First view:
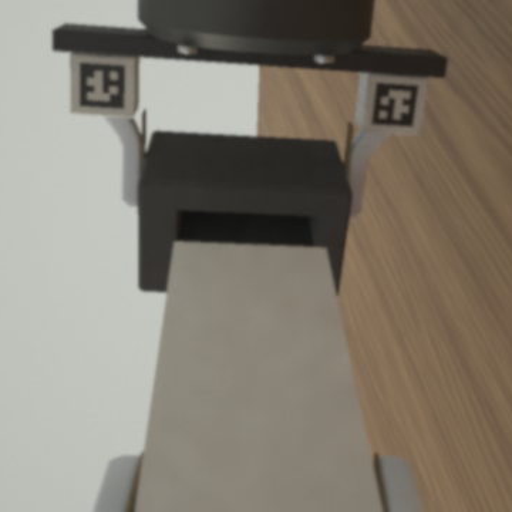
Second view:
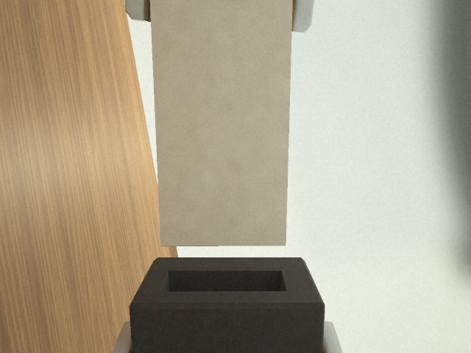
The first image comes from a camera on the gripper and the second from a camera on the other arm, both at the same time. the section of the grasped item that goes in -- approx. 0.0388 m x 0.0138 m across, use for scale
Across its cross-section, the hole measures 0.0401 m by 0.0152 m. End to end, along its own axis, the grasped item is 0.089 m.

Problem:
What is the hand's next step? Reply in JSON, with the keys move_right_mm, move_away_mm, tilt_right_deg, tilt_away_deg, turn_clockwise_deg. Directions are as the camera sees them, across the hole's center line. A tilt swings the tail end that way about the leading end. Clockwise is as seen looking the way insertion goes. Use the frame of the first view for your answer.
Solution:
{"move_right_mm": 0.1, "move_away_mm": -0.5, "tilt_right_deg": 0, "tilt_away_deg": 0, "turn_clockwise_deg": 0}

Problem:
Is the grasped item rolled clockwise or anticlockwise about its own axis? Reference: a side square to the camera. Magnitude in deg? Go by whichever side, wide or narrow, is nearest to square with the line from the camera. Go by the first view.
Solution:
Clockwise, 5.2°

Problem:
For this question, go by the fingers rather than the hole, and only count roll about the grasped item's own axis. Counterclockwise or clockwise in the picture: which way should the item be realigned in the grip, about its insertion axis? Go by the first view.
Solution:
counterclockwise

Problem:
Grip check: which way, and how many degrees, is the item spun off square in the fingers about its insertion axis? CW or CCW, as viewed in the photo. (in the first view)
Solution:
CW 4.3°
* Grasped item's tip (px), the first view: [249, 267]
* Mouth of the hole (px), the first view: [248, 236]
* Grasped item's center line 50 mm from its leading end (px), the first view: [253, 406]
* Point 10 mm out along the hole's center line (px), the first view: [249, 256]
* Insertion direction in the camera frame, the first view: [-0.06, -0.45, 0.89]
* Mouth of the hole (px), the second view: [224, 280]
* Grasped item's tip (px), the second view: [224, 238]
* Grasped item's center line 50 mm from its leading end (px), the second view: [222, 81]
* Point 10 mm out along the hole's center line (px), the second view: [223, 252]
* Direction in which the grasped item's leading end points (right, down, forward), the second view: [0.00, 0.98, 0.20]
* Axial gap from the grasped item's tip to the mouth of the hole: 14.4 mm
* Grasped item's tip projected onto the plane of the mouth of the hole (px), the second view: [224, 279]
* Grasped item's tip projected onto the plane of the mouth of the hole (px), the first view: [248, 238]
